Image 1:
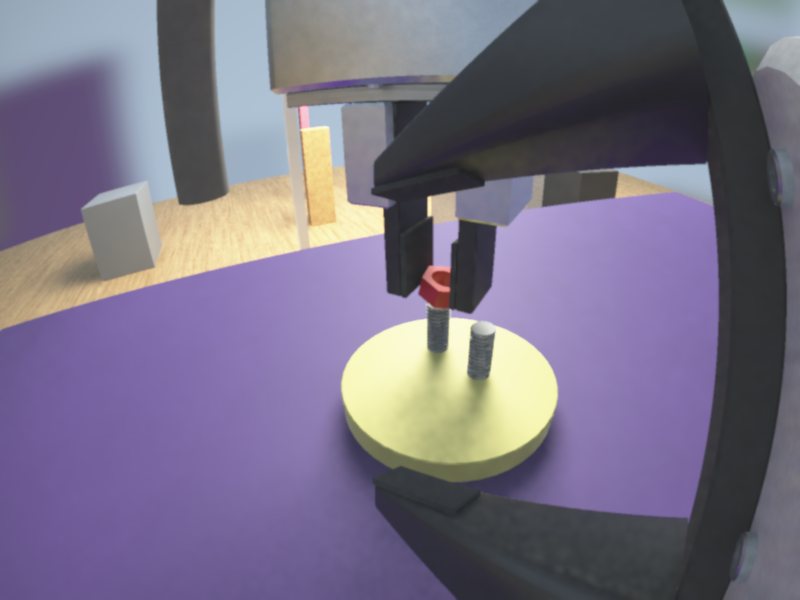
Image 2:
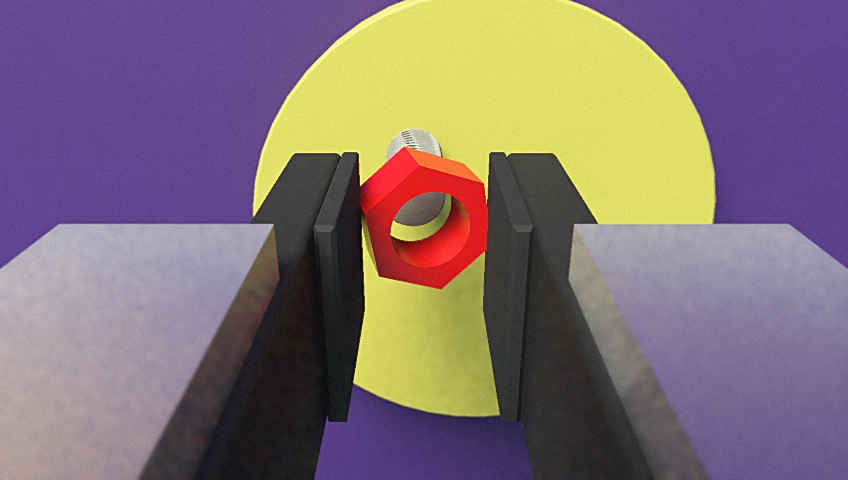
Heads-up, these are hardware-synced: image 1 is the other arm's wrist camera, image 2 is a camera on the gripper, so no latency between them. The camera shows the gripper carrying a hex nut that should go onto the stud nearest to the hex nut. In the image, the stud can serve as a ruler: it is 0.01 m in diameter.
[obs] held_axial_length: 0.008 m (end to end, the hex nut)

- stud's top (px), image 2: [412, 197]
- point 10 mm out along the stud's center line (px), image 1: [439, 281]
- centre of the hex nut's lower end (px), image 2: [414, 206]
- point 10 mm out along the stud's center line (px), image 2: [411, 223]
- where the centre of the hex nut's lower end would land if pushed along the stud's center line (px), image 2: [415, 197]
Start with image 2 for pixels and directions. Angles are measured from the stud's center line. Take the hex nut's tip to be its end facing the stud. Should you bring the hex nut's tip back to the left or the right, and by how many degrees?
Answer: The right, 15.2°
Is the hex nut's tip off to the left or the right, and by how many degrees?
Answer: The left, 15.2°
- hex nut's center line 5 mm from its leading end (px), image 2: [424, 220]
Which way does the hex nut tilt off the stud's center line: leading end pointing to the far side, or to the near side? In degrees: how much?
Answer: near side, 0.9°
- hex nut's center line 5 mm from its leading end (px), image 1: [442, 285]
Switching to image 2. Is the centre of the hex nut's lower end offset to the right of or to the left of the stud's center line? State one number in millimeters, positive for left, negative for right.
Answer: -0.3
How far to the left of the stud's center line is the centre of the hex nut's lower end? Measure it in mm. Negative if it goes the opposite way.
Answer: -0.3
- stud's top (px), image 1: [438, 303]
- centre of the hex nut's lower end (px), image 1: [439, 295]
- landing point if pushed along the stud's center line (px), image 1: [439, 303]
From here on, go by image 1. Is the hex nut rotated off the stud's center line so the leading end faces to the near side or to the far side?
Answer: far side
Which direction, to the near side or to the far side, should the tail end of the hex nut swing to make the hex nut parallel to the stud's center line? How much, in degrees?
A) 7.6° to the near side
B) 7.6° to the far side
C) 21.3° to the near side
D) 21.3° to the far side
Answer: B
